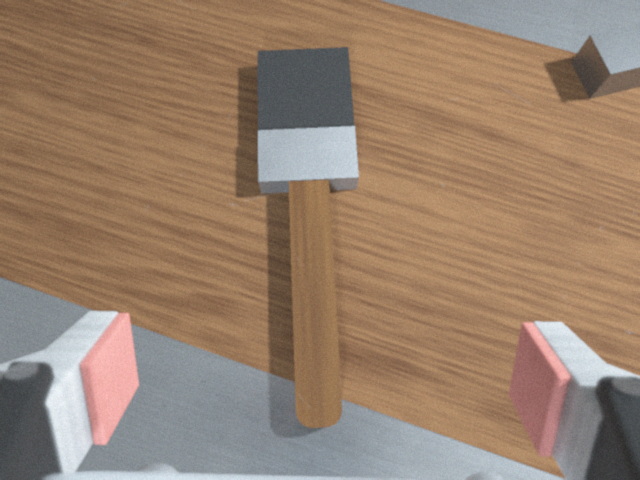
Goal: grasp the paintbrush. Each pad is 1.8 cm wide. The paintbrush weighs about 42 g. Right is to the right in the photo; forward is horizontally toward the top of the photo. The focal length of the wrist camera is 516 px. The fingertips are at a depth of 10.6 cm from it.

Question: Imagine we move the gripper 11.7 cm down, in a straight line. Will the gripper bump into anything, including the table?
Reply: Yes

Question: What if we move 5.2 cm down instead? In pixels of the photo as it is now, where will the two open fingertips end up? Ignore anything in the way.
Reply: (194, 369) and (453, 375)
